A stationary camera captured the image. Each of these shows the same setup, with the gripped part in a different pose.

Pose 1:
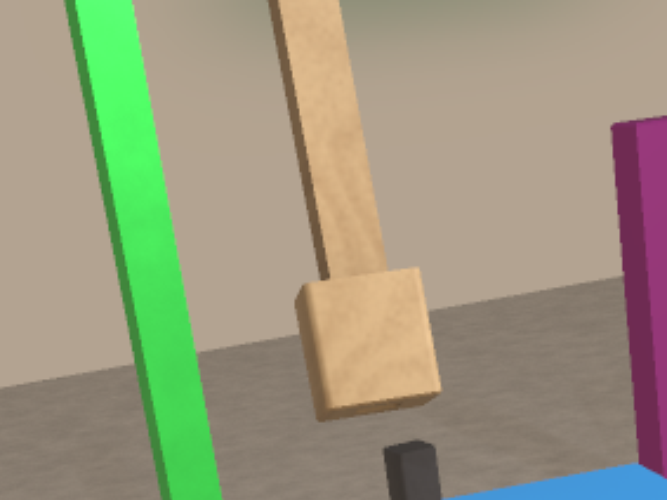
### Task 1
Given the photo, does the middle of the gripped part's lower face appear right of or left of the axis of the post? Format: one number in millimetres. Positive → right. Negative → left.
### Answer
-3.1
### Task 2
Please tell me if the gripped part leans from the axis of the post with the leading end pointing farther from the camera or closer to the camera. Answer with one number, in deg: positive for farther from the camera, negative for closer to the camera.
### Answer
-16

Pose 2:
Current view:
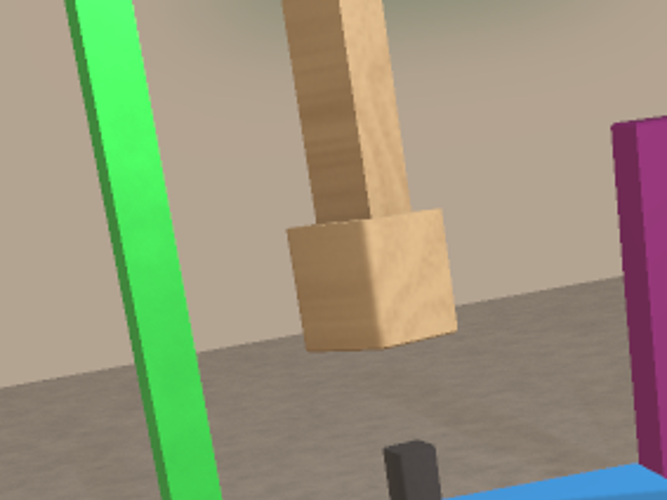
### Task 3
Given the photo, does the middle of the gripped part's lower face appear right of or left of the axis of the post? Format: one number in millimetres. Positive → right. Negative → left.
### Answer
-1.5
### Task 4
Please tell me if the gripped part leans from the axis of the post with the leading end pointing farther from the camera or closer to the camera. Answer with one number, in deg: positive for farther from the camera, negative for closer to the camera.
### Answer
-4

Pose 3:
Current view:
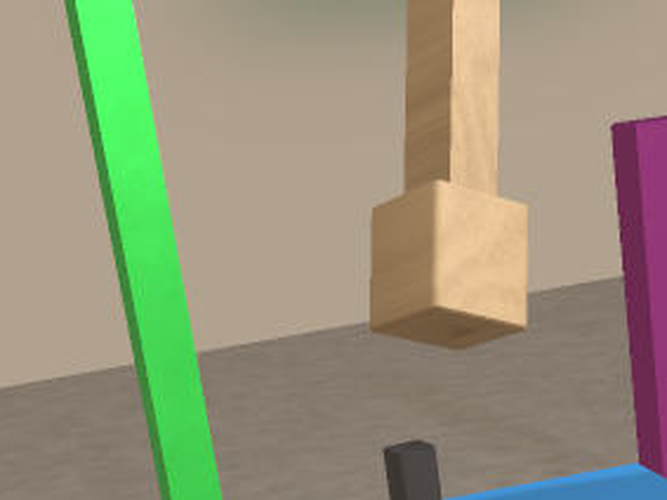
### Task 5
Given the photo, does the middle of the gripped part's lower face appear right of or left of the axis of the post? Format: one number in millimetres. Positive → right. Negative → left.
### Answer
6.6
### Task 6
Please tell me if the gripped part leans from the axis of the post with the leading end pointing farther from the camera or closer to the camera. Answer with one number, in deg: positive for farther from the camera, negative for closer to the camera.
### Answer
-24

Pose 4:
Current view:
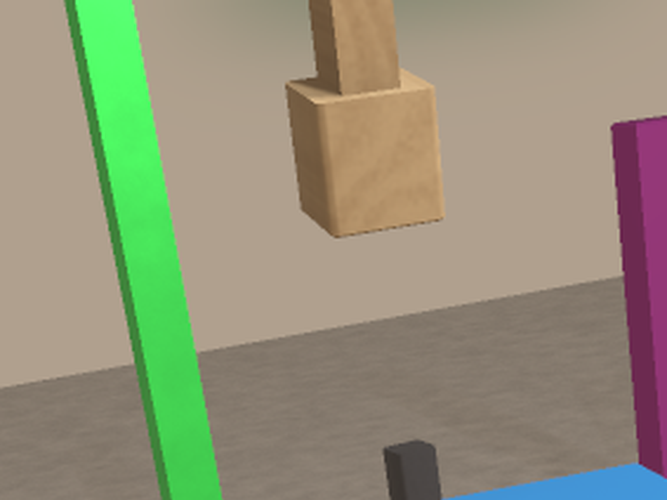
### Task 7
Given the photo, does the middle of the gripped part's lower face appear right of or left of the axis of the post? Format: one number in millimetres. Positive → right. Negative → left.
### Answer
-0.6
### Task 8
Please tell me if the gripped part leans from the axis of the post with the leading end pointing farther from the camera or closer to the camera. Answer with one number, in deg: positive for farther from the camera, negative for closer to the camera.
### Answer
10

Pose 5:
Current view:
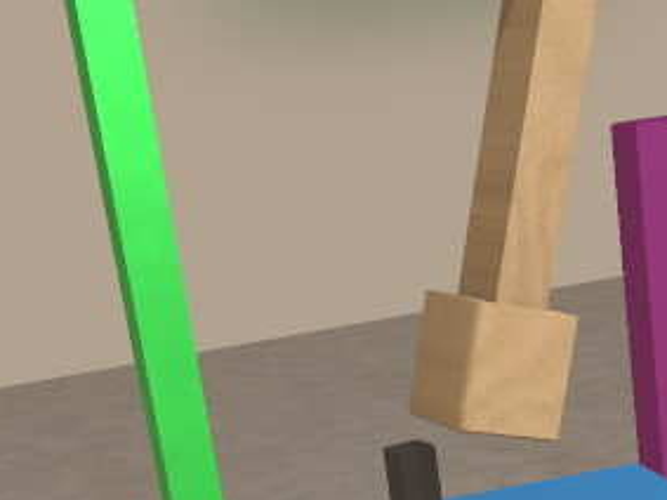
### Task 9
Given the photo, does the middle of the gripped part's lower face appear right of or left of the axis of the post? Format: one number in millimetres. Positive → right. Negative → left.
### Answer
9.3
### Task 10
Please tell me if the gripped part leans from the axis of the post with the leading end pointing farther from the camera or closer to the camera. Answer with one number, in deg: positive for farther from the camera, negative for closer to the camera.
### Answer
-6

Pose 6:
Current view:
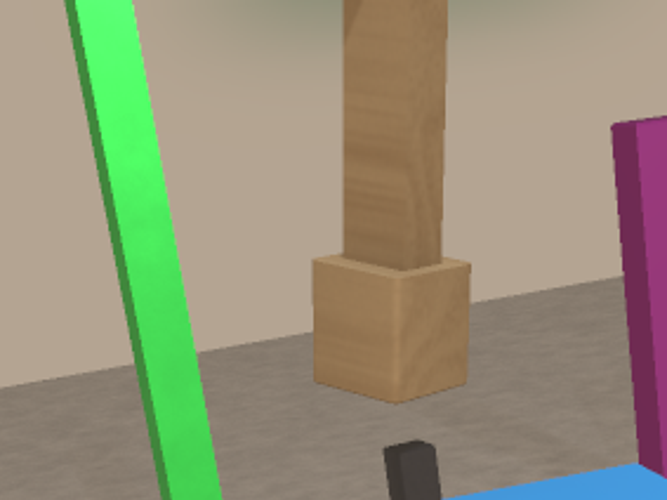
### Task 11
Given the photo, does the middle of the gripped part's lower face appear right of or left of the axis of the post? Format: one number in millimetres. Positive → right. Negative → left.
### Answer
-1.1
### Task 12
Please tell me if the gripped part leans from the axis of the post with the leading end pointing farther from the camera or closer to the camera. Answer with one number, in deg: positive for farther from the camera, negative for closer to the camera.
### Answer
5

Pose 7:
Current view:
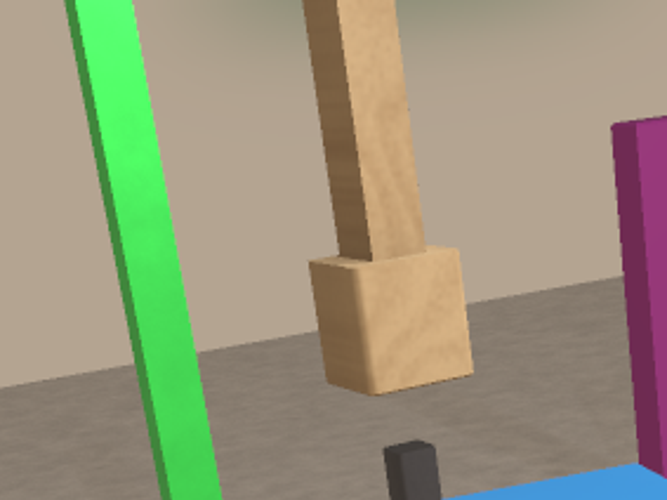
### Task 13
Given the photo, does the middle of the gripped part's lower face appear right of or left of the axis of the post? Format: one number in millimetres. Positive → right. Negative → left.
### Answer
0.0
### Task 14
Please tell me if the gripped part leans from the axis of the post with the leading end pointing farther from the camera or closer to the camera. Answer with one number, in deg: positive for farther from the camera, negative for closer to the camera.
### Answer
0

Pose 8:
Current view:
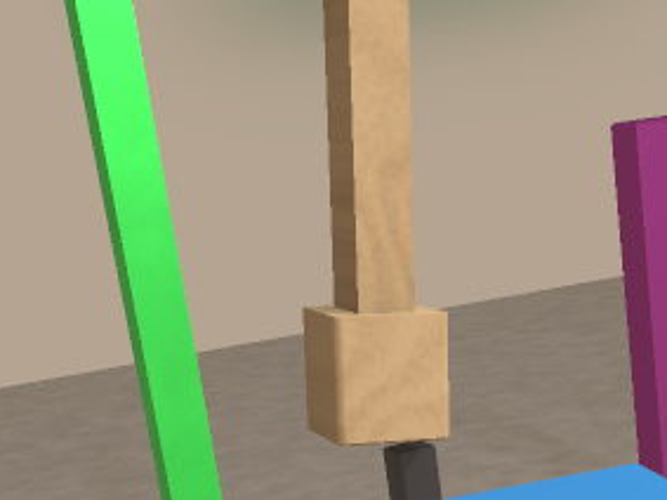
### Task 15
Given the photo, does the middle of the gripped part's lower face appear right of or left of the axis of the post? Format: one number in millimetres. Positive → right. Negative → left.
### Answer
-3.6
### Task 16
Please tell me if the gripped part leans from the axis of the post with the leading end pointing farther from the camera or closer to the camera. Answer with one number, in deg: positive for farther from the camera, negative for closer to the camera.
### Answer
-3
